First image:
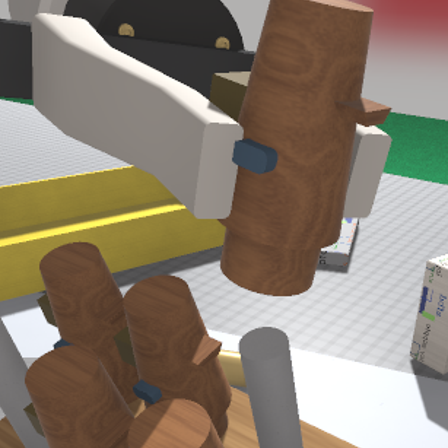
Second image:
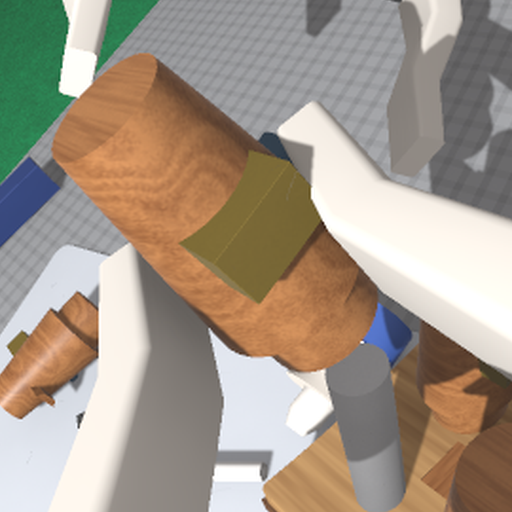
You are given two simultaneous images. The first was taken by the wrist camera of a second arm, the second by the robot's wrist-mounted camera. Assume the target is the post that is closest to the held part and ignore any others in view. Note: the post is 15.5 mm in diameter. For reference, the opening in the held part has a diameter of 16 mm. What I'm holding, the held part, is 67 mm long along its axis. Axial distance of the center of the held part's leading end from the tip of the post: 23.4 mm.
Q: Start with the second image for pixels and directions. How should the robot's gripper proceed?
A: Tilt the held part's back end 20.1 deg to the right and 3.1 deg further from the camera, pivoting on its leading end. Shift the held part 4.7 mm to the right and 1.5 mm further from the camera. Then guide it straight on.
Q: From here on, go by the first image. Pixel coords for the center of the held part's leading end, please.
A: (266, 273)
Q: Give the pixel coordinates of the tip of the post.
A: (263, 343)
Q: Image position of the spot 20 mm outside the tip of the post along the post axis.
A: (254, 290)
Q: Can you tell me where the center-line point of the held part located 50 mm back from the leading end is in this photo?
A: (306, 82)
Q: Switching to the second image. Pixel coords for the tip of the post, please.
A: (356, 368)
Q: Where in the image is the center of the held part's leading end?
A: (322, 315)
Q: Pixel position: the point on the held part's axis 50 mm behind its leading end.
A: (172, 172)
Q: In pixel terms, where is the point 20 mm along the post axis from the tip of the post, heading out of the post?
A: (344, 314)
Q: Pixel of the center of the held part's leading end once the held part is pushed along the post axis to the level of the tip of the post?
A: (338, 379)
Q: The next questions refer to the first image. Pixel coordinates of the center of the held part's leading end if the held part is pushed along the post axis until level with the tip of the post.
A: (276, 335)
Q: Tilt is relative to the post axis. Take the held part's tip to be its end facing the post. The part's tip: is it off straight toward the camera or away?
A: Toward, by 7.7°.
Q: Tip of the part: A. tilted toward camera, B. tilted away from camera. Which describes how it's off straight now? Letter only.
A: A
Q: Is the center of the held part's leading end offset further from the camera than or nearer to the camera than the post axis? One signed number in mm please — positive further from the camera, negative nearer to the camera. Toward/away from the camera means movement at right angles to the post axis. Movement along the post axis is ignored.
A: +2.5
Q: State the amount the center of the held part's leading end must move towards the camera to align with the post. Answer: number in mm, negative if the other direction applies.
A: +2.5
